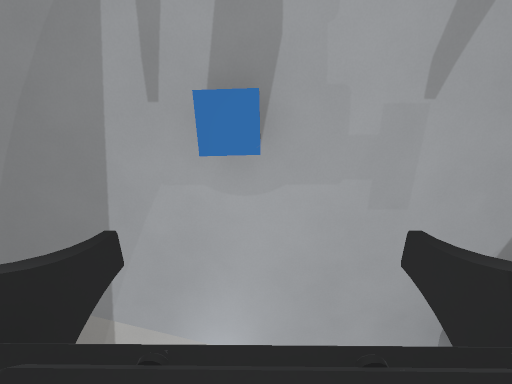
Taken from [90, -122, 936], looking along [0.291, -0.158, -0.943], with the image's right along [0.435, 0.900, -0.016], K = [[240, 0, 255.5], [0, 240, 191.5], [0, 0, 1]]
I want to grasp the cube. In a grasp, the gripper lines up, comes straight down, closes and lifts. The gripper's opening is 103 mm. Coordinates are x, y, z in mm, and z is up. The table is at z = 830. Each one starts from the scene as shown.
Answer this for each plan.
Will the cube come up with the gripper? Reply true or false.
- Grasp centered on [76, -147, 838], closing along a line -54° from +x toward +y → false
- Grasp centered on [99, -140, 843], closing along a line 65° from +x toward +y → true
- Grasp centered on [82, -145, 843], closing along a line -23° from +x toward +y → true
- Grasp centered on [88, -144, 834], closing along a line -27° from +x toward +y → true
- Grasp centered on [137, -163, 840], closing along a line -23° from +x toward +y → false
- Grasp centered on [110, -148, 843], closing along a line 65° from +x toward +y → false
